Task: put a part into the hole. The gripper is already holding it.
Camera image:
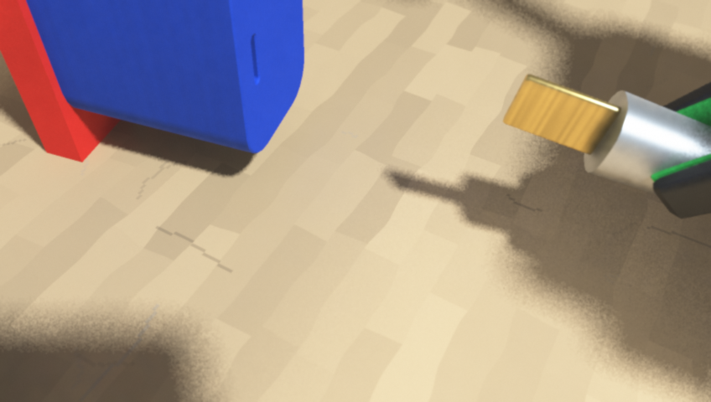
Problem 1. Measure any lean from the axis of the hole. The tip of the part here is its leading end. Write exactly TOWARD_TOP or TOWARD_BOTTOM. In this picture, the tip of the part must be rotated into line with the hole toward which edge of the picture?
TOWARD_BOTTOM

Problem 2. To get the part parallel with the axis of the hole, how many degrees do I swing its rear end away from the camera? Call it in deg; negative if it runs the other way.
-9

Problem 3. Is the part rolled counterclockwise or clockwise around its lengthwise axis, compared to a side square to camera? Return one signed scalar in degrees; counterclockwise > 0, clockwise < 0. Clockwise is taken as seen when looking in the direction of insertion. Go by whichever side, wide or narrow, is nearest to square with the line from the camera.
30

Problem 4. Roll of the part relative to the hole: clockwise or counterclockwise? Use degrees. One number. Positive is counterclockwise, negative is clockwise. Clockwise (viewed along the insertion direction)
-6

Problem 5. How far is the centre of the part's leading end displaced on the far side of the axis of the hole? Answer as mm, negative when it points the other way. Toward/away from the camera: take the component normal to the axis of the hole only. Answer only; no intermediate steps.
-3

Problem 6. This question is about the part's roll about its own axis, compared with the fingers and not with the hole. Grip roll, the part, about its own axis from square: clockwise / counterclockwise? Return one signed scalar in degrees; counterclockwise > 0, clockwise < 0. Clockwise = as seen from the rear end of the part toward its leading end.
-6
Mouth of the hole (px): [255, 60]
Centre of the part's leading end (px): [514, 98]
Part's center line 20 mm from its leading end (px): [618, 136]
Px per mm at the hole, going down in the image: 5.0
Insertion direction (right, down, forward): [-0.95, -0.25, 0.18]
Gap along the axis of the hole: 51 mm
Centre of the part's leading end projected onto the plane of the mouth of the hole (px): [252, 41]
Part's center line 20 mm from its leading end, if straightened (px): [628, 123]
